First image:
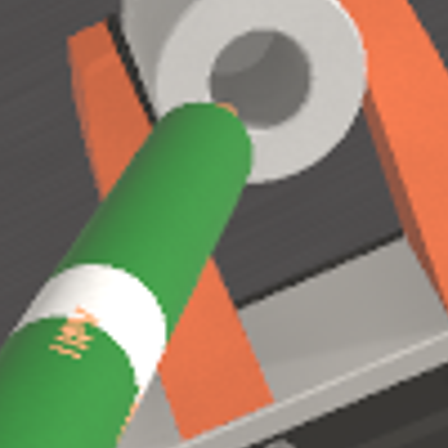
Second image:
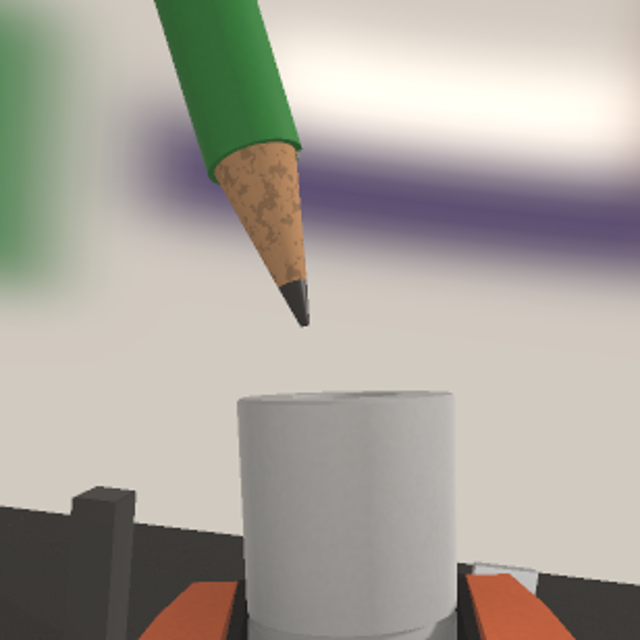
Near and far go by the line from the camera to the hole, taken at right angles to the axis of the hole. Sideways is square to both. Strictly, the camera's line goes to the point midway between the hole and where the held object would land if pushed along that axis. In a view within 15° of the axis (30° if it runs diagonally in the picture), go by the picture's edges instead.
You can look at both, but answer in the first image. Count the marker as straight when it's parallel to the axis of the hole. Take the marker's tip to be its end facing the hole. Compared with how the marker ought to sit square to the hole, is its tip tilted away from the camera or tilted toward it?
Away from the camera

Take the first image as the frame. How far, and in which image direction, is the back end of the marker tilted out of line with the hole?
14° to the left

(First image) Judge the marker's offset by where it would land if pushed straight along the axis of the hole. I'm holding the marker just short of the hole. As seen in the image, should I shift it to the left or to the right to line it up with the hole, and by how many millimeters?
To the right, 4.4 mm

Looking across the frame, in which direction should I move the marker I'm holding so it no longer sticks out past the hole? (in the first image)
To the right.

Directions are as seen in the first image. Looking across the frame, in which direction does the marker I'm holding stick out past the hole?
To the left.
